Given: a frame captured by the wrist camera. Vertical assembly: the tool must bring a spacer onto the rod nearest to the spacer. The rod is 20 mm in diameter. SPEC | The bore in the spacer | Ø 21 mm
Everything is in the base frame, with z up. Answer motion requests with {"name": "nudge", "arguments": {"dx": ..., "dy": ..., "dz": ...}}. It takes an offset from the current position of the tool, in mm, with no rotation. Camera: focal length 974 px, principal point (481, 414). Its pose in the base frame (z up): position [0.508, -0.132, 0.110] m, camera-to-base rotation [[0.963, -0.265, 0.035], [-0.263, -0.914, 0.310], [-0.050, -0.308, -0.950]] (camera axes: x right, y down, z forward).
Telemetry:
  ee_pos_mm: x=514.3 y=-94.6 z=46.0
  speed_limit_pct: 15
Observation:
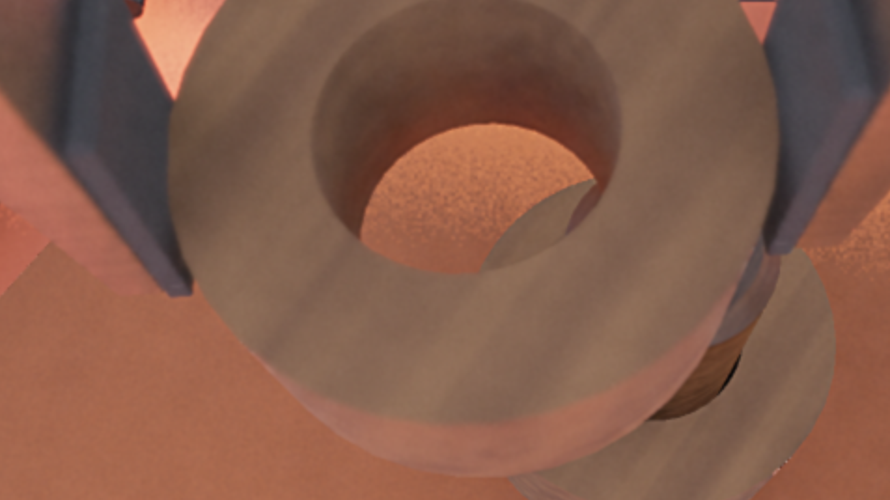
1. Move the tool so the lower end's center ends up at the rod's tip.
{"name": "nudge", "arguments": {"dx": 17.2, "dy": -1.5, "dz": -7.4}}
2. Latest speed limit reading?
15%
